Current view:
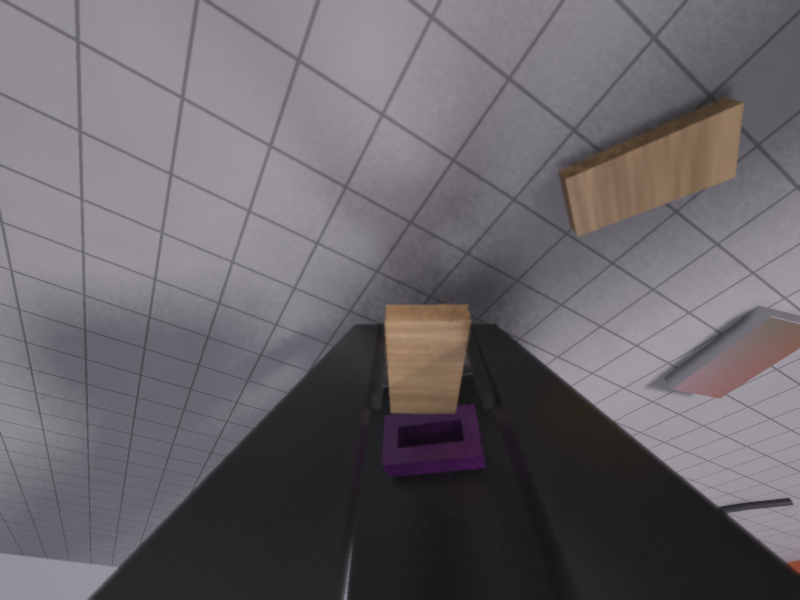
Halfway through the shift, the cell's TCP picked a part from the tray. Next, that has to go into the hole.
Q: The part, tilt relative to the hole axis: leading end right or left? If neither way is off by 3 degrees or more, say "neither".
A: left
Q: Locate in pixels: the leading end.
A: (422,405)
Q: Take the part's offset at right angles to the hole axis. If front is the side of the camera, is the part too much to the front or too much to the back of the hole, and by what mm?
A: Too much to the back, 5 mm.
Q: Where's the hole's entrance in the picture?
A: (429,433)
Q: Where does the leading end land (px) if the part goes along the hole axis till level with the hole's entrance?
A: (428,420)
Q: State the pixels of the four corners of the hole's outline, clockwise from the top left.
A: (397,426), (461,419), (464,441), (397,448)
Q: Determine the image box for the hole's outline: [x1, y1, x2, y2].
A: [397, 419, 464, 448]
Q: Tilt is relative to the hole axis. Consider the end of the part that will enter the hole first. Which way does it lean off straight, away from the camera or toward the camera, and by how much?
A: Away from the camera, 5°
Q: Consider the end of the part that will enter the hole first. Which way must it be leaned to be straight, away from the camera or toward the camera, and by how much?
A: Toward the camera, 5°
